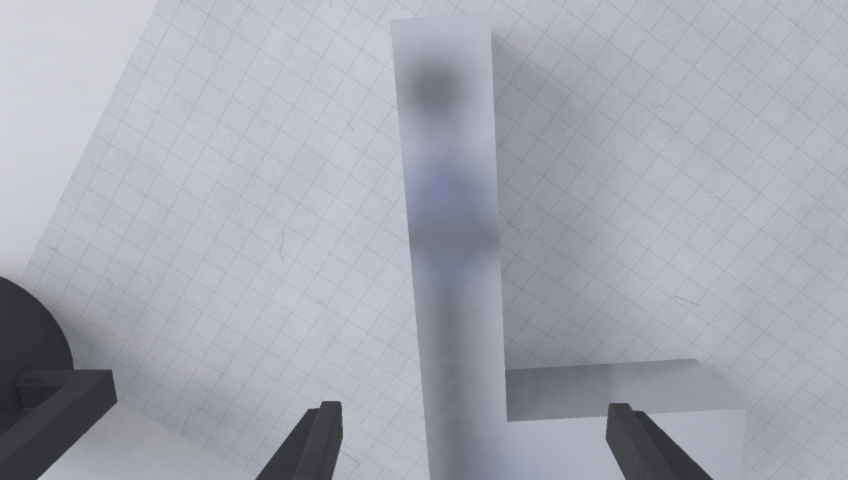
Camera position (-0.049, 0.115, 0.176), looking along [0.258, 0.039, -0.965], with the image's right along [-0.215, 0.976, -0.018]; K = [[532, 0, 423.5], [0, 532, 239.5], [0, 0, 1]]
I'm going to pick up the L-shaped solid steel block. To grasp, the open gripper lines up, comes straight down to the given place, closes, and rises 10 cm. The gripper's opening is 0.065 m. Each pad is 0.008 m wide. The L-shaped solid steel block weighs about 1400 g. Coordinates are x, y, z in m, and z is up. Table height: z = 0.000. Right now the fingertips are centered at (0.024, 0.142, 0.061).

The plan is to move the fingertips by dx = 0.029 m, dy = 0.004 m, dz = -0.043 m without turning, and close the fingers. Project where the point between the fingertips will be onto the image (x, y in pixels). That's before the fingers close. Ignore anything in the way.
(455, 420)

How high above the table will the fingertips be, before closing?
0.018 m

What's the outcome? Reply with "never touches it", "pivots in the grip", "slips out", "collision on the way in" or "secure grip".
collision on the way in

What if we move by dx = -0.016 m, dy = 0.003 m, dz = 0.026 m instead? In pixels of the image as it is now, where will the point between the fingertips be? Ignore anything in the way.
(518, 431)

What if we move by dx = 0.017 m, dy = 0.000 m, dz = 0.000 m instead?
(458, 475)
